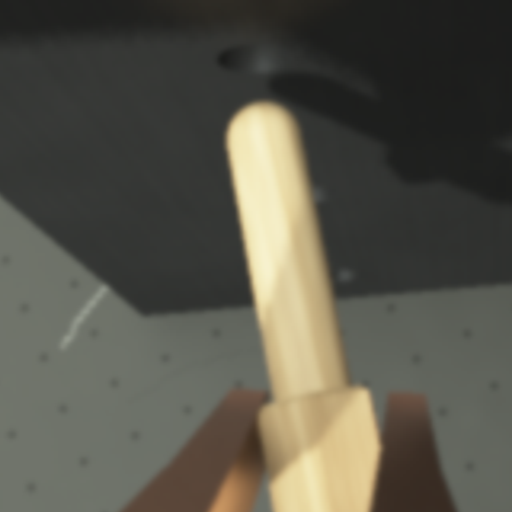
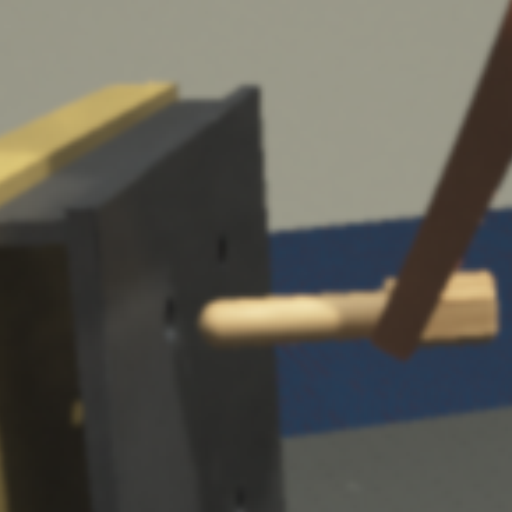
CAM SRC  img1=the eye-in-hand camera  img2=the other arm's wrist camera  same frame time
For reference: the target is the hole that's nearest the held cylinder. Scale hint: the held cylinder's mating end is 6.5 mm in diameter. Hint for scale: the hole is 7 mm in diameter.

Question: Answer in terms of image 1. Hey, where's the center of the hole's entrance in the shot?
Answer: x=255, y=58

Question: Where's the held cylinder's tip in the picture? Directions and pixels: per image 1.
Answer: x=258, y=106

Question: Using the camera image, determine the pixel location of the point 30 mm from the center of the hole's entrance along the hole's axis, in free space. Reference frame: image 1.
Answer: x=273, y=395

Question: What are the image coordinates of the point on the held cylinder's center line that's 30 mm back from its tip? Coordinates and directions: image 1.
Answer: x=322, y=443

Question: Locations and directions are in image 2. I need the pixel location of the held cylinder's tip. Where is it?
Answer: x=200, y=326

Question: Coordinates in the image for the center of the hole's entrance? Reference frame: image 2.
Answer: x=170, y=320

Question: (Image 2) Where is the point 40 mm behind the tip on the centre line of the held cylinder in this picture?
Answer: x=481, y=308

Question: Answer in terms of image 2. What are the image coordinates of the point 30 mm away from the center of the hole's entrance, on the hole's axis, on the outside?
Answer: x=380, y=316

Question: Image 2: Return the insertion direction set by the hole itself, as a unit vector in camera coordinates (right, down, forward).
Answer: [-0.99, 0.02, 0.12]

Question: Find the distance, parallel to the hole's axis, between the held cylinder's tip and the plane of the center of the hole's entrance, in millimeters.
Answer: 4 mm

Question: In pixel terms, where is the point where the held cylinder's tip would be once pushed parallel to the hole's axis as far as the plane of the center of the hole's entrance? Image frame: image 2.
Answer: x=170, y=327

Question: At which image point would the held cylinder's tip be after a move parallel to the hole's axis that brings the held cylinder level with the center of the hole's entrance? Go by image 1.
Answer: x=256, y=62

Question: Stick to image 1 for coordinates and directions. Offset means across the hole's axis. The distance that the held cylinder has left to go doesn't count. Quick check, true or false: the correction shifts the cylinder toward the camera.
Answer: True

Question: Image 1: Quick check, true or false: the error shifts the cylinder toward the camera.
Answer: False

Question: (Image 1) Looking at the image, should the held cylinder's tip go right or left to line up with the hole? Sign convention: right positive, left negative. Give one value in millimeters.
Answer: 0
